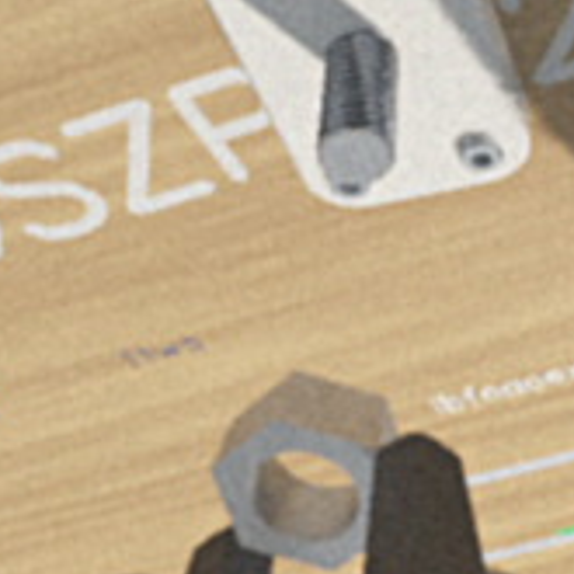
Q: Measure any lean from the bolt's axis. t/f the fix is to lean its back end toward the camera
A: false
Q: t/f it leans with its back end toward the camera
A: true
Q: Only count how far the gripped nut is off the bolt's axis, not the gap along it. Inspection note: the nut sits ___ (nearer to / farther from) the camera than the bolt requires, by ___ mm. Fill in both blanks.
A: Nearer to, 4.8 mm
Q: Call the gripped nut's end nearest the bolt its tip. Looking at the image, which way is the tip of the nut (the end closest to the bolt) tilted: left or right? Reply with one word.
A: right
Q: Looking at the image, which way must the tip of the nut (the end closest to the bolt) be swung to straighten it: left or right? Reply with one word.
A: left
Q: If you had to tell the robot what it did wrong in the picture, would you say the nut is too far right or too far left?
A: I'd say it's too far left.
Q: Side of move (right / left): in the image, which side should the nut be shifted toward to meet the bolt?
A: Right
